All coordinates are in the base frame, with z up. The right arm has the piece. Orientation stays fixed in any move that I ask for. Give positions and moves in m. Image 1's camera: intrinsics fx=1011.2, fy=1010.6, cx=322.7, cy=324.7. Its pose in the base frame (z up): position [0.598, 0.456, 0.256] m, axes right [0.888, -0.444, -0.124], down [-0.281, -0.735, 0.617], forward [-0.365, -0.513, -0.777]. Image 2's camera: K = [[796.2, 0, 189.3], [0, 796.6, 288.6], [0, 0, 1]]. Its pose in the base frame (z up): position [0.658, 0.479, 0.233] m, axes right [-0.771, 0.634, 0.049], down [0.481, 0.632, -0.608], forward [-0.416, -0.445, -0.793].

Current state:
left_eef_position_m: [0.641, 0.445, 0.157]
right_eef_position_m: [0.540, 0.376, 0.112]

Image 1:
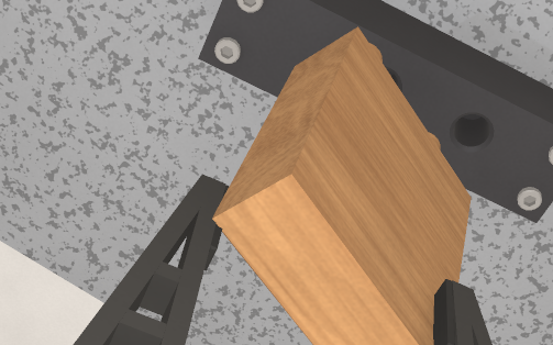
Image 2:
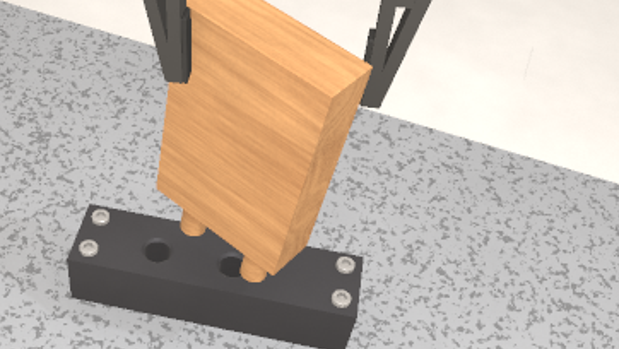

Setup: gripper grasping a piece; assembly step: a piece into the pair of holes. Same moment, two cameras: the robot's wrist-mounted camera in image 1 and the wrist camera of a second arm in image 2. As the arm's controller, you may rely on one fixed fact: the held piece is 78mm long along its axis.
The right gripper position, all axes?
[0.540, 0.376, 0.112]

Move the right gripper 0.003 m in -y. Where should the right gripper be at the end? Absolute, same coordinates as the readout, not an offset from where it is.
[0.540, 0.373, 0.112]

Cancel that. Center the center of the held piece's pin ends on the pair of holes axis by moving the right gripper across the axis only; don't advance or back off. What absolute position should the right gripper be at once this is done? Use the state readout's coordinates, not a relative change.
[0.544, 0.368, 0.112]
